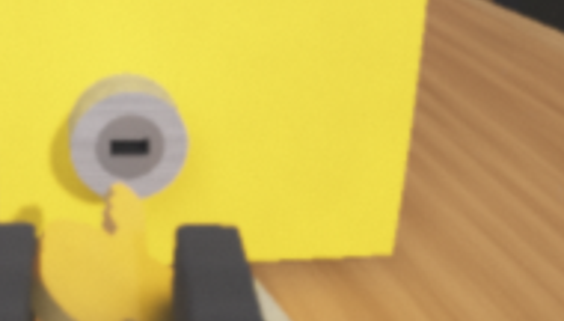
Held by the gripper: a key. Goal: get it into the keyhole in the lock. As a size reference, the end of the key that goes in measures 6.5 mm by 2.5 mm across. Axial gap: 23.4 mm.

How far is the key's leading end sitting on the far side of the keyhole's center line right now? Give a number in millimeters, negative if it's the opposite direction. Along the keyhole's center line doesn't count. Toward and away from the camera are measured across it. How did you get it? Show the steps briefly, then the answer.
Tip at (120, 191), keyhole at (130, 147)
Gap along the axis ≈ 23.4 mm
Pushed straight in, it lands at (107, 133)
Its miss has a component of 18.9 px nearer to the camera
Scale that way ≈ 5.21 px/mm
Offset = 18.9 / 5.21 = 3.6 mm
Answer: -3.6

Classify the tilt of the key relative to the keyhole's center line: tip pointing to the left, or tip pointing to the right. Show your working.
Tip at (120, 191)
30 mm back along its center line: (125, 292)
If it were straight, that would be at (144, 293)
The difference has a component of 18.2 px to the left
At about 7.88 px/mm, that's 18.2 / 7.88 = 2.3 mm
Its back end leans asin(2.3 / 30) = 4° that way, so its tip points to the right
Answer: Right

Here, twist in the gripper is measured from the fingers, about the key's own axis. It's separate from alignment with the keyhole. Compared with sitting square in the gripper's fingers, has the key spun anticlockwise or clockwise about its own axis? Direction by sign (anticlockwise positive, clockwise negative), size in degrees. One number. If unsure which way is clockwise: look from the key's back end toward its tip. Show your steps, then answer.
Across its tip, its midline runs from (115, 188) to (126, 194)
Square in the fingers, that would run from (114, 191) to (127, 191)
So it's rolled about 30° clockwise
Answer: -30

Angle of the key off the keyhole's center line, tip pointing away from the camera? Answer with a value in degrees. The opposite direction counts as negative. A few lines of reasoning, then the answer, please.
If it were straight, the key would be seen about 26° from end-on
It's seen about 25° from end-on
Its back end leans 26 - 25 = 1° nearer to the camera, so its tip points further from the camera
Answer: 1

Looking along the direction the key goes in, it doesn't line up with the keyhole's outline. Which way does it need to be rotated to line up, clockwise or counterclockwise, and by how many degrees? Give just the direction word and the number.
counterclockwise 30

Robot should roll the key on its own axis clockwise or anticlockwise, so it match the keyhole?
anticlockwise

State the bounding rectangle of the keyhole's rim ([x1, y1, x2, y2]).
[109, 138, 150, 156]

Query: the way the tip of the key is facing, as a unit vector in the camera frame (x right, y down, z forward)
[0.04, -0.39, 0.92]

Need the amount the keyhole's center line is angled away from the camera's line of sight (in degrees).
24

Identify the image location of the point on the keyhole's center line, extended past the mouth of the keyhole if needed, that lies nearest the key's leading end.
(146, 206)
